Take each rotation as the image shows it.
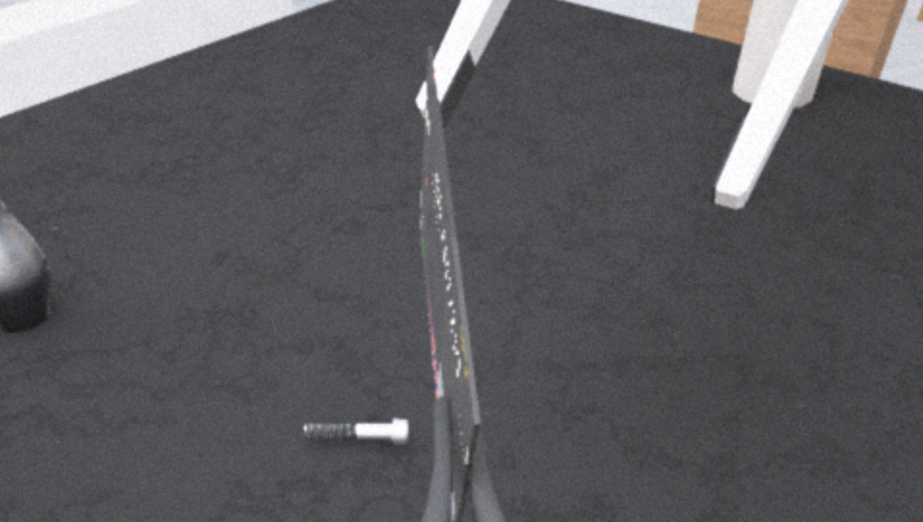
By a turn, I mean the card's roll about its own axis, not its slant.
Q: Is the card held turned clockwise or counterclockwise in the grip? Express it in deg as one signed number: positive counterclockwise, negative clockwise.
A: -2

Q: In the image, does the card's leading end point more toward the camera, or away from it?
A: away
